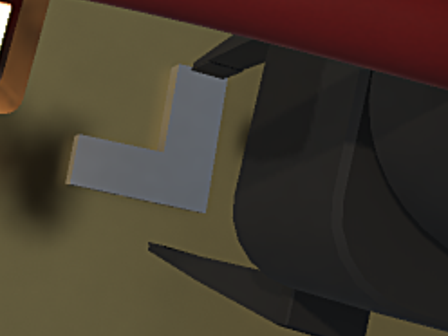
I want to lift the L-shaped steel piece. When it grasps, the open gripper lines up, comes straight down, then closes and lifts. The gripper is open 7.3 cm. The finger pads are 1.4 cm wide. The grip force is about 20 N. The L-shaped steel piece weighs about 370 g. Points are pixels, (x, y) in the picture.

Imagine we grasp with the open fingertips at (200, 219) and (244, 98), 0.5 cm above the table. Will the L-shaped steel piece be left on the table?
Yes.
